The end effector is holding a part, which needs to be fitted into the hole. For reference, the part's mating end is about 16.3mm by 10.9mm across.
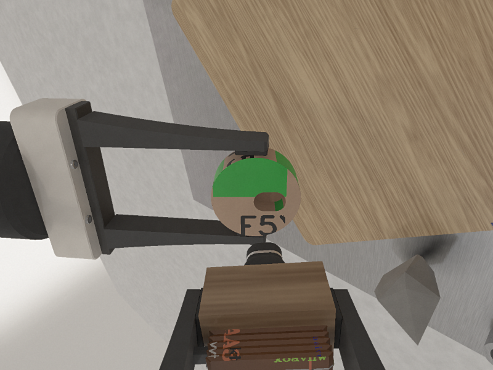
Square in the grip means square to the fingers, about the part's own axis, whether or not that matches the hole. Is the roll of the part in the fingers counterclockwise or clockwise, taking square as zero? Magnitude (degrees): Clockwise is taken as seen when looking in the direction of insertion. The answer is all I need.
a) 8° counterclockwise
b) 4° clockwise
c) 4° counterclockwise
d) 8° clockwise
c
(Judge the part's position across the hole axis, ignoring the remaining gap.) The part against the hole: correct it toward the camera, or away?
toward the camera
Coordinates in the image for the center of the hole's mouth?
(269, 201)
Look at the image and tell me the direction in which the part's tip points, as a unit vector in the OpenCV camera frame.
[0.01, -0.46, 0.89]
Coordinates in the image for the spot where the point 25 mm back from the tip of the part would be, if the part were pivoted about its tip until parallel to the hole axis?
(266, 290)
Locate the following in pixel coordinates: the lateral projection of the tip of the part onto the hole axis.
(272, 230)
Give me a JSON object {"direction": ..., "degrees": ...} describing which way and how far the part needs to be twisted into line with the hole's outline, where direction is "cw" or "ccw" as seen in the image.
{"direction": "cw", "degrees": 4}
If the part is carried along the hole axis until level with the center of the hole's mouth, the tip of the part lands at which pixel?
(262, 220)
